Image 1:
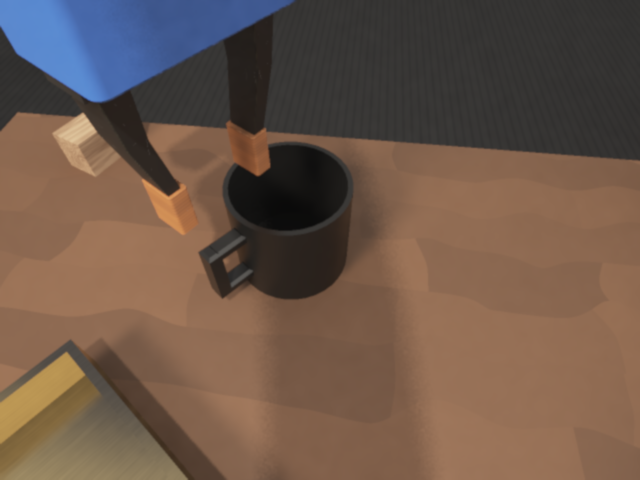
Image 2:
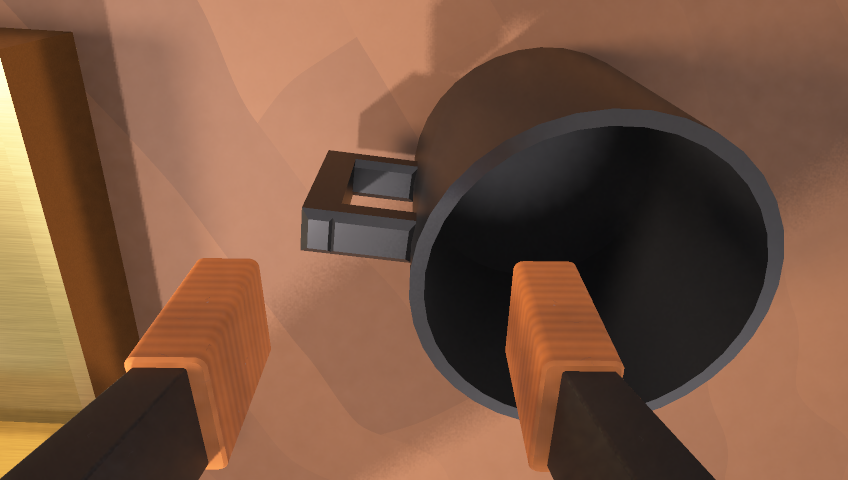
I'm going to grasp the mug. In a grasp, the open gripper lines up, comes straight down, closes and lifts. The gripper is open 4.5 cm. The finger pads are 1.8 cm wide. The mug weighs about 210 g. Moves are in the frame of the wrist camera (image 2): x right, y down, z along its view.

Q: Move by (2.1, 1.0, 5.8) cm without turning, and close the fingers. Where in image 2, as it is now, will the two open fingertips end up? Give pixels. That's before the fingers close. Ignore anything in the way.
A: (394, 318) and (549, 319)

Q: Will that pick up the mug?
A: Yes

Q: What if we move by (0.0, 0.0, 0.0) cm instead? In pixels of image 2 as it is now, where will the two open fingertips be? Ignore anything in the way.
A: (268, 307) and (510, 309)

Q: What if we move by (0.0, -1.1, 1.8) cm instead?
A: (289, 246) and (496, 248)
